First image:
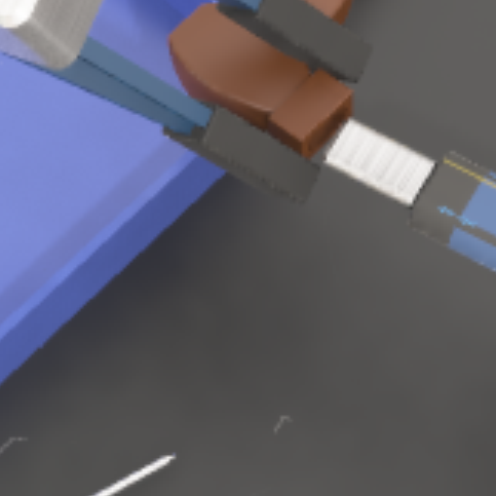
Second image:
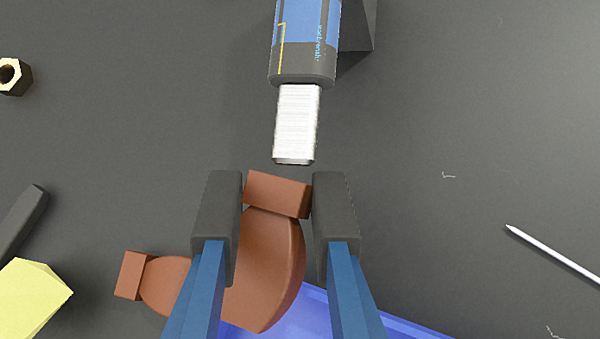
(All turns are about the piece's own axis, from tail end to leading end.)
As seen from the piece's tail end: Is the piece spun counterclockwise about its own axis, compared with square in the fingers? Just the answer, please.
yes

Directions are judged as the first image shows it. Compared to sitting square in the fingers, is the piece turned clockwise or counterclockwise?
clockwise

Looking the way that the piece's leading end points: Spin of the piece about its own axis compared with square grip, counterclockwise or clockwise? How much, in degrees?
21.9 degrees counterclockwise
